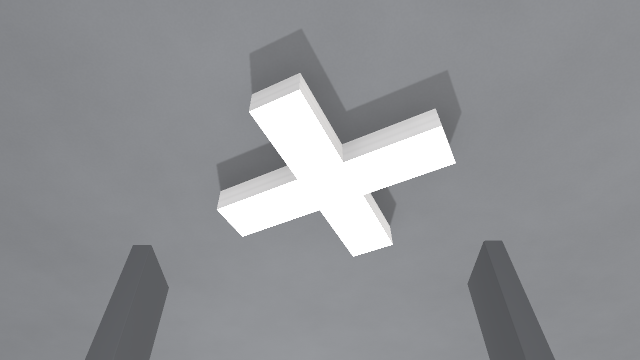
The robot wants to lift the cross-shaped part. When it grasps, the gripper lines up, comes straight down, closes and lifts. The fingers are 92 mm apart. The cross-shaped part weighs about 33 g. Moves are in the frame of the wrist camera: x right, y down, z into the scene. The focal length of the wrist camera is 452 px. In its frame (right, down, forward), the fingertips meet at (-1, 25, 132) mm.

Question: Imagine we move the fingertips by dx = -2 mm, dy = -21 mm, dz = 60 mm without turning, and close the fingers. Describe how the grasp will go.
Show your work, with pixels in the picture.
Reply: Open fingertips: (206, 191) and (422, 188)
Their height above the table: 5 mm
Way in: clear.
The fingers overlap it by 6 mm from their tips.
Width at the pads: 73 mm
Once gripped, the pads press on it about 15° from head-on.
Weight: about 33 g
Center of mass: (330, 178), 12 mm horizontally from the middle of where it's gripped
The pads can hold that.
Answer: It's held firmly, and lifts cleanly.
